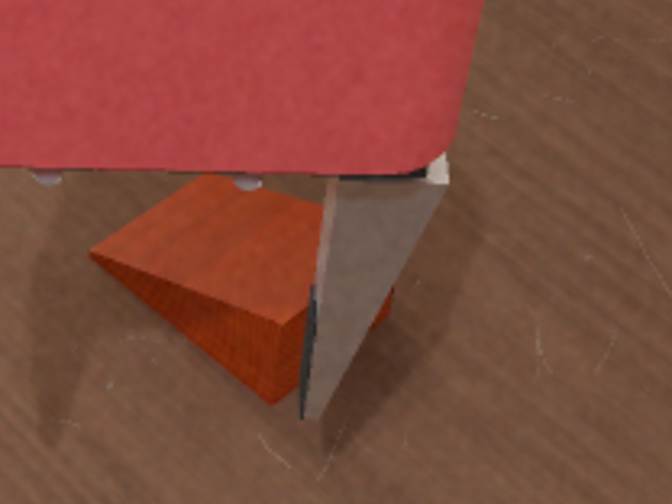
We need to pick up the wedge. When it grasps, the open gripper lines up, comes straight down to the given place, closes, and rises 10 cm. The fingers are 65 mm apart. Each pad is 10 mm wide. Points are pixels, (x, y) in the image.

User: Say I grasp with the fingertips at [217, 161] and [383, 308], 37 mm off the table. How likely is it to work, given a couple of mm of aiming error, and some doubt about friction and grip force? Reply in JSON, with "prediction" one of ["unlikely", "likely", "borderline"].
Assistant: {"prediction": "unlikely"}
